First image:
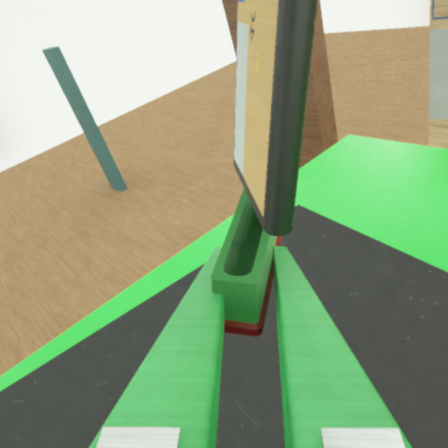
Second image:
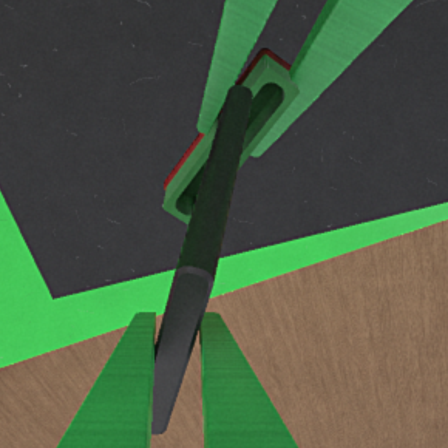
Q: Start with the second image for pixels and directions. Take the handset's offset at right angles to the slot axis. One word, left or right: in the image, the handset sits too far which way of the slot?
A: left
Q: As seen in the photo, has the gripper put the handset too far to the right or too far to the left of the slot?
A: It has put it too far to the left.
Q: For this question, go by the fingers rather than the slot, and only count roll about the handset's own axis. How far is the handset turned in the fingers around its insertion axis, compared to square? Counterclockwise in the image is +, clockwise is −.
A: -11.7°
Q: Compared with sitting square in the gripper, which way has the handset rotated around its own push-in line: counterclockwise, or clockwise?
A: It has rotated clockwise, by 11.7 degrees.
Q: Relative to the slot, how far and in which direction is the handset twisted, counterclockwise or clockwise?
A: It's twisted 21.7° counterclockwise.
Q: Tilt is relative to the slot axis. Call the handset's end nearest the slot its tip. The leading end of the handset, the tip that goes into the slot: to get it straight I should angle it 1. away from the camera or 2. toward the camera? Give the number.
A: 1
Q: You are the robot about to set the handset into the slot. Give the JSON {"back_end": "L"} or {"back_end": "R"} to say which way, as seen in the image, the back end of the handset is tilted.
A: {"back_end": "L"}
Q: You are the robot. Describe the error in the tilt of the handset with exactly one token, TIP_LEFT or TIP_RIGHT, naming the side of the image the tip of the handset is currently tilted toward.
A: TIP_RIGHT
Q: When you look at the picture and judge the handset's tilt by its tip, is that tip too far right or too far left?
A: The tip is too far right.
